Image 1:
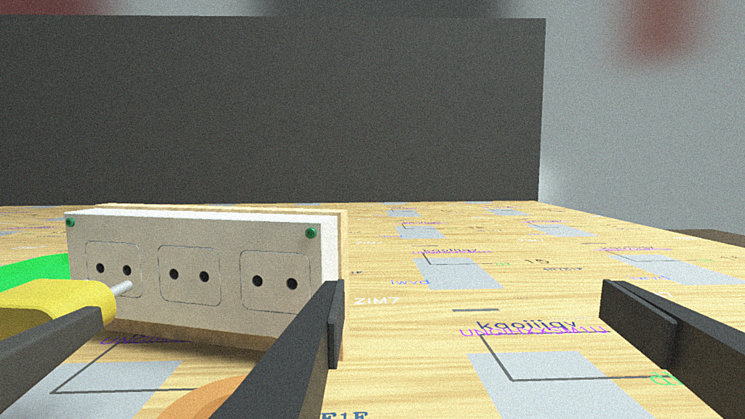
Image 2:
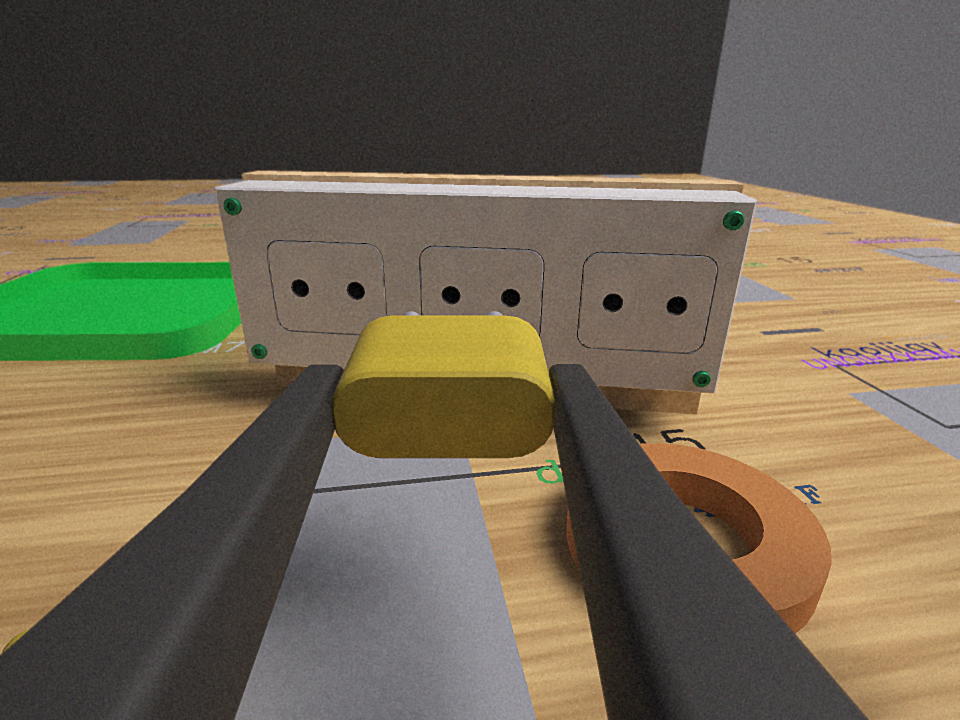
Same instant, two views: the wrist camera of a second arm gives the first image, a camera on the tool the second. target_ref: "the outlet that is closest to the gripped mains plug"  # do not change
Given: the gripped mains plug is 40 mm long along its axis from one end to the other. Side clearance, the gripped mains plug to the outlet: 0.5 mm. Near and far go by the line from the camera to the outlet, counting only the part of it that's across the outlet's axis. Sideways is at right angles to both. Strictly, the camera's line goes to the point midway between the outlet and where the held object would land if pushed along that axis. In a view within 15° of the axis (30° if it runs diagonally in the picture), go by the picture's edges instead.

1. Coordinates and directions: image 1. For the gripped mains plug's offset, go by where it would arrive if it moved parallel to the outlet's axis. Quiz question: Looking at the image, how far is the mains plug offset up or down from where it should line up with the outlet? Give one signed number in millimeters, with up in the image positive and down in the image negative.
+8.9 mm
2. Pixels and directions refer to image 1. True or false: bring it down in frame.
True
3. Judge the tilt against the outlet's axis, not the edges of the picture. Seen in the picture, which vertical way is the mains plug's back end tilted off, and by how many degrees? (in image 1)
Down, 6°
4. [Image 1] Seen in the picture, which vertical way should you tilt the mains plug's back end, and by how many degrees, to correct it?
Up, 6°
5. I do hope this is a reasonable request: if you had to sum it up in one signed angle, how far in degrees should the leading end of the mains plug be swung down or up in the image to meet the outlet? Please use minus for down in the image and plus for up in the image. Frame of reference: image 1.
-6°
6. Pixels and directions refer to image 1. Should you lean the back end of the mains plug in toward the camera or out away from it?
away
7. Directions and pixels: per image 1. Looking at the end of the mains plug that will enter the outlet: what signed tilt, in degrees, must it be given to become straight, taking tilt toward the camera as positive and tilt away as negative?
6°
